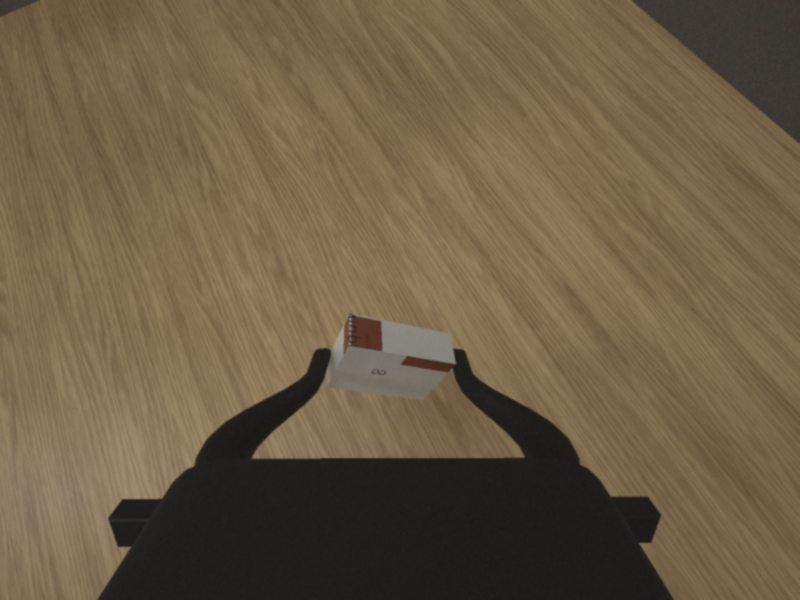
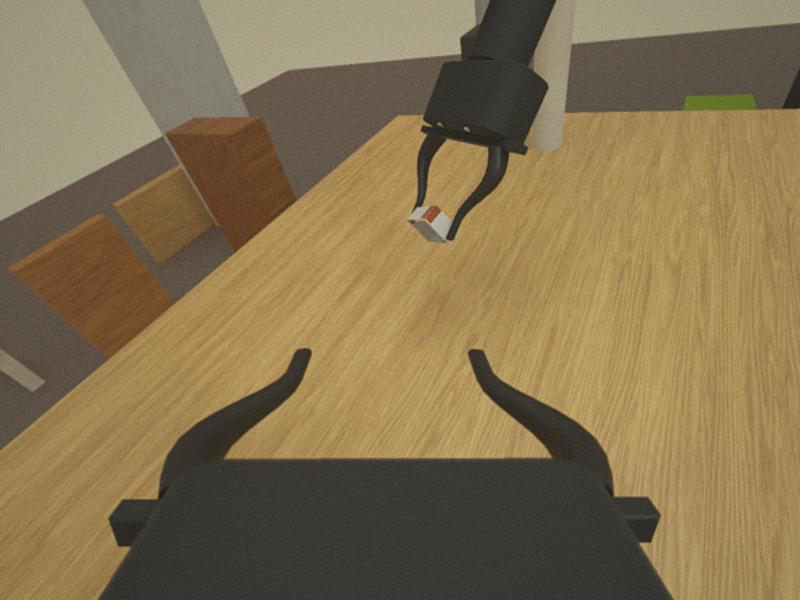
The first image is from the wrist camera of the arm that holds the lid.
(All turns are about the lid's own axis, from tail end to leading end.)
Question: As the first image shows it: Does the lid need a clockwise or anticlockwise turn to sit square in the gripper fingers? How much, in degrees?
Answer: anticlockwise, 21°

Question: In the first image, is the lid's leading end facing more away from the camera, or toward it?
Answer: away

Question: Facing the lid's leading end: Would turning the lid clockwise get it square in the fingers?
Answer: yes
